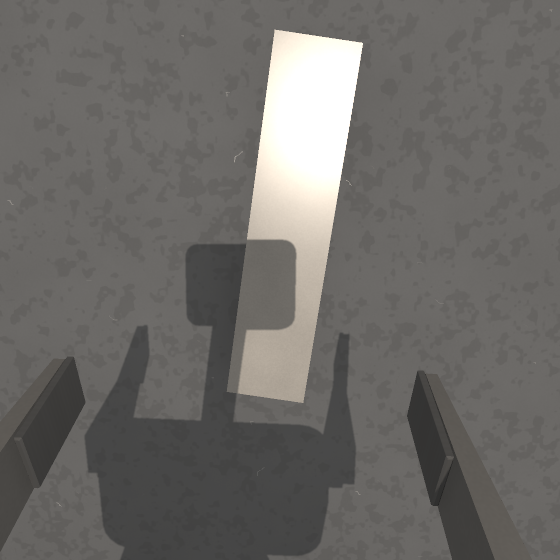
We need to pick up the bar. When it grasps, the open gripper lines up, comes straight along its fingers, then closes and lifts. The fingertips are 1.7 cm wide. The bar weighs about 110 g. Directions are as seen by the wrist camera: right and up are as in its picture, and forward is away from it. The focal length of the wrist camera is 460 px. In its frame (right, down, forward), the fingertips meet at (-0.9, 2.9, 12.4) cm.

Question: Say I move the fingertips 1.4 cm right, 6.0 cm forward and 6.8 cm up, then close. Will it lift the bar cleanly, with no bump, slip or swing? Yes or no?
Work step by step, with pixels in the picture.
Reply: Open fingertips: (181, 177) and (405, 185)
Their height above the table: 3.1 cm
Way in: clear.
Between the pads: nothing. They close 0.6 cm short of it.
Answer: No

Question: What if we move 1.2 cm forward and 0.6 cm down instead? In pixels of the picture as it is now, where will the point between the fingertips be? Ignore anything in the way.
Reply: (248, 396)

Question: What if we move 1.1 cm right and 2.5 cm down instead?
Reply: (287, 481)
